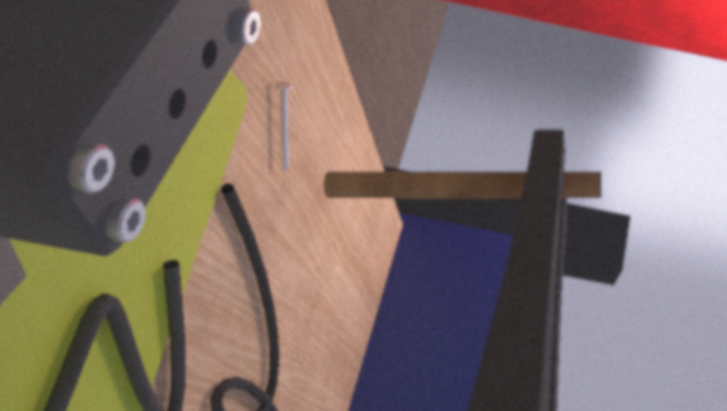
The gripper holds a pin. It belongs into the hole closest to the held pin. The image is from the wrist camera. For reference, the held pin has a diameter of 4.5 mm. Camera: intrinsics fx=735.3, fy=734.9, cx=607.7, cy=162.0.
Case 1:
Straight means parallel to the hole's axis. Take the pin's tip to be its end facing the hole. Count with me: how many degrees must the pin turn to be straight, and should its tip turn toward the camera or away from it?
5 degrees, toward the camera.

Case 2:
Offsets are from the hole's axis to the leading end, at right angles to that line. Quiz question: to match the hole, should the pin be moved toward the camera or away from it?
Toward it

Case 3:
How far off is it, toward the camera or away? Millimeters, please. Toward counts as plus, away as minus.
-3.1 mm

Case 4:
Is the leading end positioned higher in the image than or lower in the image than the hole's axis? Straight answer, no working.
Higher

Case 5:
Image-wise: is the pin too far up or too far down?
Too far up

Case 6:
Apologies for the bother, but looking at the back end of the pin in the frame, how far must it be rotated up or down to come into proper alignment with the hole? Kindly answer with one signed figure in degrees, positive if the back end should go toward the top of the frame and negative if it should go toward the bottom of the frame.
-11°

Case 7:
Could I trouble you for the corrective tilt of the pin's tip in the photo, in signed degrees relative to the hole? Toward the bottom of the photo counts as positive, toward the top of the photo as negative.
-11°

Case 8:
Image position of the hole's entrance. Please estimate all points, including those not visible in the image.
[140, 160]

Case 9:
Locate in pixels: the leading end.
[328, 184]

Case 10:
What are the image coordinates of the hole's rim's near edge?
[131, 158]

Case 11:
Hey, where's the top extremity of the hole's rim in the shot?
[145, 144]

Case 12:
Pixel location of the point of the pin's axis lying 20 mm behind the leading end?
[449, 184]

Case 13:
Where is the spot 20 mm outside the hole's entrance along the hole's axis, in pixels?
[267, 185]

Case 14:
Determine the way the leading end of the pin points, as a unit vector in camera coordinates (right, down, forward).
[-1.00, 0.00, 0.00]

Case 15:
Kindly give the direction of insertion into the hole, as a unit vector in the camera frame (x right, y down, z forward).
[-0.98, -0.20, -0.06]

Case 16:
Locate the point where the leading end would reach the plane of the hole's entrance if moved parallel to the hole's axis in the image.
[154, 150]
